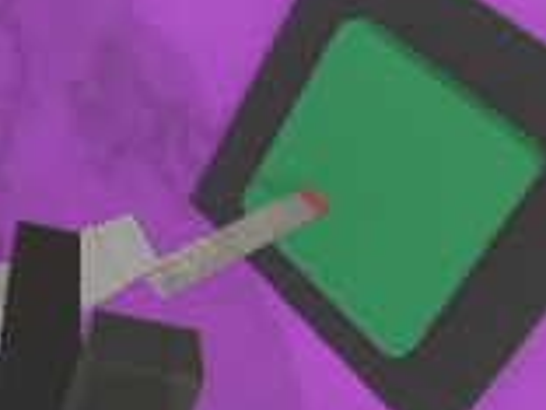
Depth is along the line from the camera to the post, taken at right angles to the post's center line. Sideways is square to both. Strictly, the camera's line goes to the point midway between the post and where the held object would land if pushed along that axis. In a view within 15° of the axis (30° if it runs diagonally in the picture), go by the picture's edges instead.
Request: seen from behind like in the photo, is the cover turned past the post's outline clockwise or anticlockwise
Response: clockwise

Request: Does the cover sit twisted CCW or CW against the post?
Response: It sits twisted 19° CW.

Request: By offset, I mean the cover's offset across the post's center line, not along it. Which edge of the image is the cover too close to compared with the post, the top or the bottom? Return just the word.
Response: top

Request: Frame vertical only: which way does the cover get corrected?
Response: Toward the bottom

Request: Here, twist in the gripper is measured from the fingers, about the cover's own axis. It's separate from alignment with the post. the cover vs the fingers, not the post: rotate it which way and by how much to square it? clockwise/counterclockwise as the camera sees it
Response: counterclockwise, 29°

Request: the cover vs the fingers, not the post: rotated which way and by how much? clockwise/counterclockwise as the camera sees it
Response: clockwise, 29°

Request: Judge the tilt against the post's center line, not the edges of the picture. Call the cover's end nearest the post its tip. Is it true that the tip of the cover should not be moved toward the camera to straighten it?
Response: No
